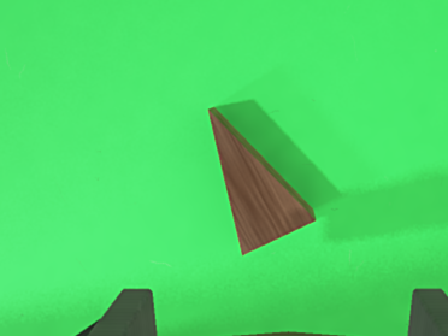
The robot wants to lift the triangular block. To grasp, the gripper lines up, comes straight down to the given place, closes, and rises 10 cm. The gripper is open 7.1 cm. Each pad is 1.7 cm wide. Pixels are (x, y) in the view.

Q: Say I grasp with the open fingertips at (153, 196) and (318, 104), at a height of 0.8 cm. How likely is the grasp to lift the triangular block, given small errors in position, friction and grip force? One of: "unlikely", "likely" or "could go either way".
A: likely
